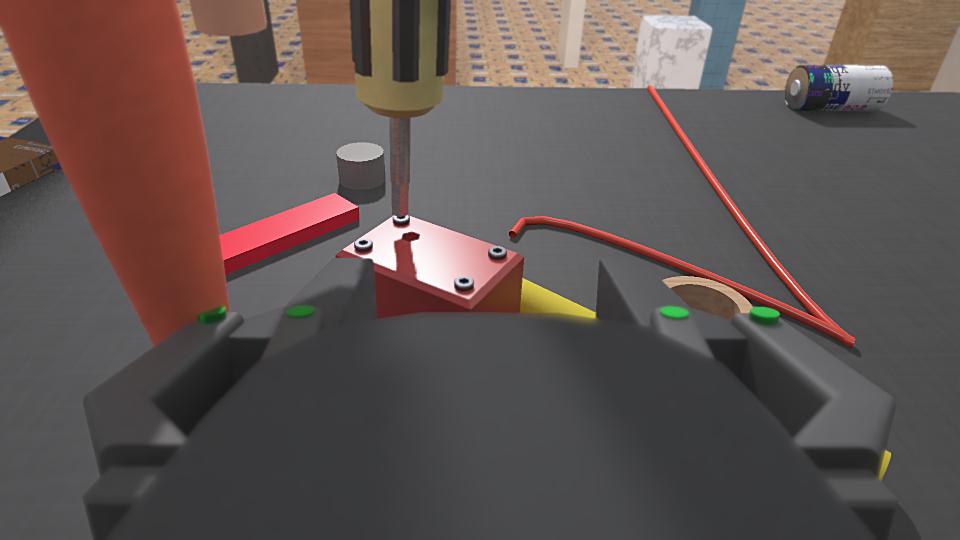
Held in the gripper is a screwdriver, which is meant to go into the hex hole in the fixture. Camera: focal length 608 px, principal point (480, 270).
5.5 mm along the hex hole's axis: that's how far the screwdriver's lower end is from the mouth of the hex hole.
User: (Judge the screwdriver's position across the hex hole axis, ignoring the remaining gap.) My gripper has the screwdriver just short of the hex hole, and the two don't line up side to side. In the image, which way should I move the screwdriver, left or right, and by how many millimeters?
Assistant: Right, 2.6 mm
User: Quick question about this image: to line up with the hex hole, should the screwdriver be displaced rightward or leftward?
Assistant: It should be displaced rightward.
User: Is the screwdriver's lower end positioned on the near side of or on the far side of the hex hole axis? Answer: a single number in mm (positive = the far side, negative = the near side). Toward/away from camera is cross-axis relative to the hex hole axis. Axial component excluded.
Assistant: 3.7
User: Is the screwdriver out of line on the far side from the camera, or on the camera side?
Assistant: On the far side from the camera, 3.7 mm.
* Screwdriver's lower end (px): (400, 213)
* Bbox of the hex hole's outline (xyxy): [401, 231, 420, 241]
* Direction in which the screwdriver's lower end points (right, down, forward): [-0.07, 0.82, 0.56]
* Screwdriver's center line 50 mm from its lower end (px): (399, 26)
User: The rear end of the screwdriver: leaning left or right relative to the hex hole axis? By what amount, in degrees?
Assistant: Right, 3°
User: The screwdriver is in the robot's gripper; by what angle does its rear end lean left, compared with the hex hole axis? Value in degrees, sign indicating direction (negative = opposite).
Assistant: -3
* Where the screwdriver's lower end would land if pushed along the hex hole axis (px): (401, 230)
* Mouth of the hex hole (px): (410, 236)
